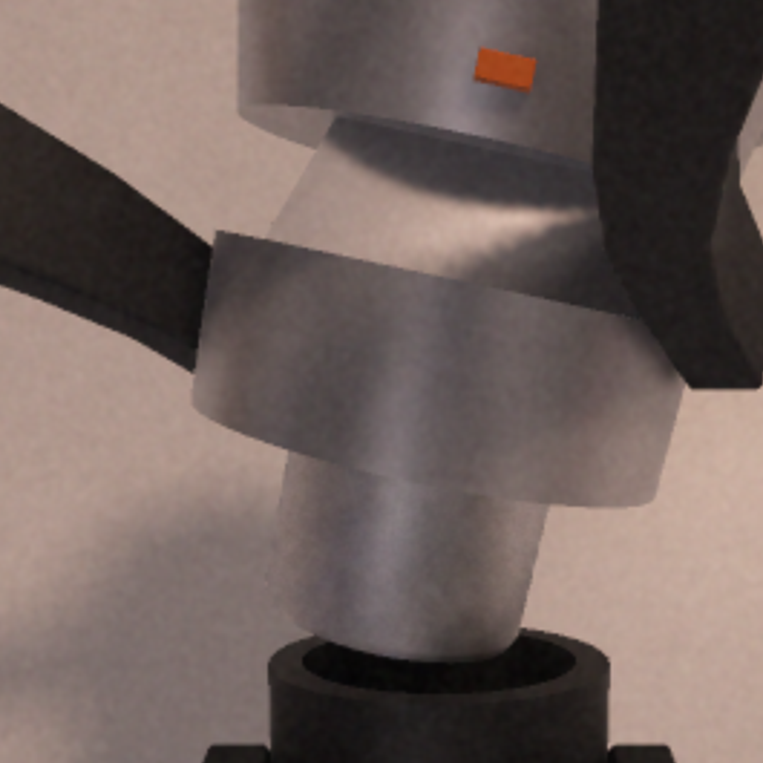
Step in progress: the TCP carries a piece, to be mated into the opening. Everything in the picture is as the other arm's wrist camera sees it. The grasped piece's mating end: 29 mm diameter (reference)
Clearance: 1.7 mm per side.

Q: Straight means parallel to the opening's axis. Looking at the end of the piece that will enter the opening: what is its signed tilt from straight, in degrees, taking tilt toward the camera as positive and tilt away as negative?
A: -6°
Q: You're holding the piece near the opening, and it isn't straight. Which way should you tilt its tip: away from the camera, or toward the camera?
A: toward
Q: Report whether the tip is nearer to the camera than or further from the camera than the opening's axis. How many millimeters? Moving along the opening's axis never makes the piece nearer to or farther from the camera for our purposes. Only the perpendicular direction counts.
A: 4 mm nearer
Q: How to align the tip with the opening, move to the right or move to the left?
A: Right
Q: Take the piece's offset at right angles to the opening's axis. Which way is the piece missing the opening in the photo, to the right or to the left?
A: It's missing it to the left.
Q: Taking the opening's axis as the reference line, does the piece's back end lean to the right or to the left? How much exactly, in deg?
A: 12° right
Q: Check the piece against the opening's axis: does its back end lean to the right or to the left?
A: Right
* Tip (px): [391, 615]
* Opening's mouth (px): [439, 657]
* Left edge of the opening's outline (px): [302, 657]
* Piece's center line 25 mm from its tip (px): [435, 397]
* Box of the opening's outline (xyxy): [301, 628, 576, 693]
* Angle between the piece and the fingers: 70°
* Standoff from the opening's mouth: 6 mm
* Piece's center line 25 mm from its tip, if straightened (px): [389, 391]
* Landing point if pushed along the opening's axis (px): [391, 666]
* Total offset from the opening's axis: 7 mm
